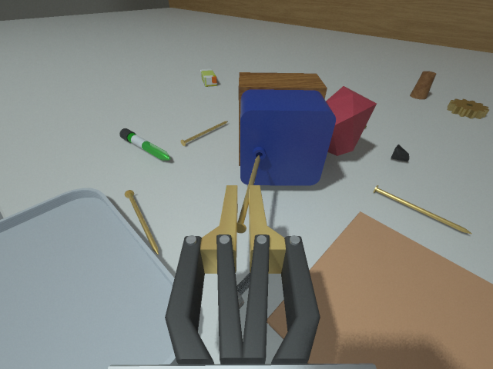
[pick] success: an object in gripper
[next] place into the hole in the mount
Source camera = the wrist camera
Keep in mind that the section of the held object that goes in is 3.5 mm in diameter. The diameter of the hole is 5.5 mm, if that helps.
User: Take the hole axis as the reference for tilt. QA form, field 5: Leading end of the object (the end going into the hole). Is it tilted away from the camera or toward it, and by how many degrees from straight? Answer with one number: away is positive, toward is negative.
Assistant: 2°
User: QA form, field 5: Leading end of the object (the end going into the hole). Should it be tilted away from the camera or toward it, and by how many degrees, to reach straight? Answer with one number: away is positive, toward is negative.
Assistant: -2°
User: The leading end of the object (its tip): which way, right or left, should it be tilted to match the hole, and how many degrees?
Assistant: Left, 11°
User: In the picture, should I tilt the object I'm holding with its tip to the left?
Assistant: Yes
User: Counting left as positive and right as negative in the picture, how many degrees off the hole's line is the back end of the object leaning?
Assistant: 11°
